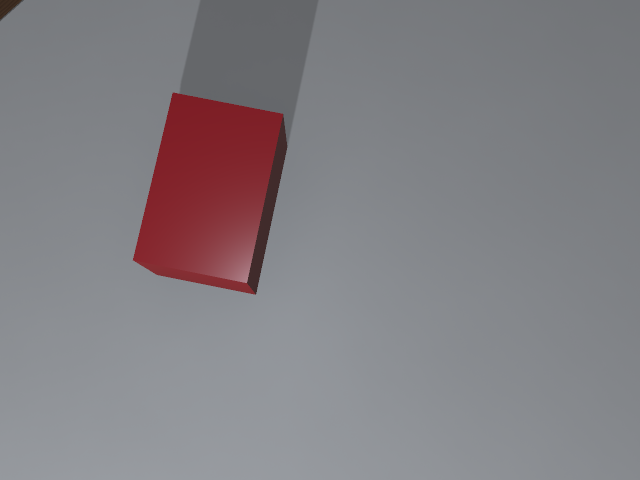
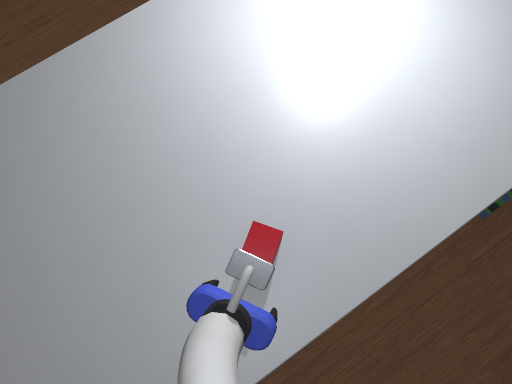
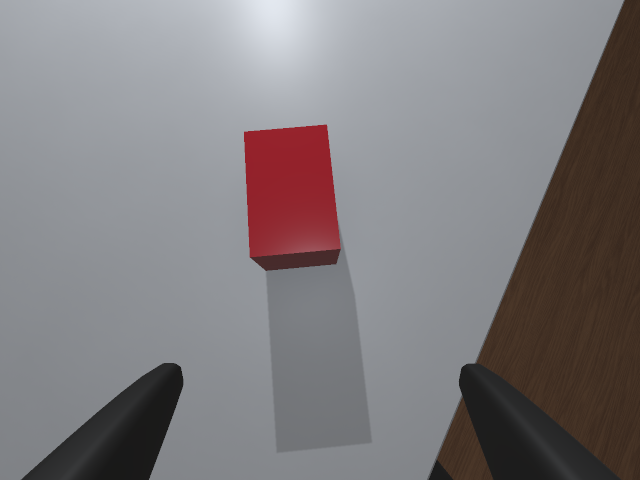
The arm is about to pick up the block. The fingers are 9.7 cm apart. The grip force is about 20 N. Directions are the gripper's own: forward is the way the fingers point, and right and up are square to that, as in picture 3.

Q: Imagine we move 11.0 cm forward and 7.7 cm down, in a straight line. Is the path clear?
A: Yes.
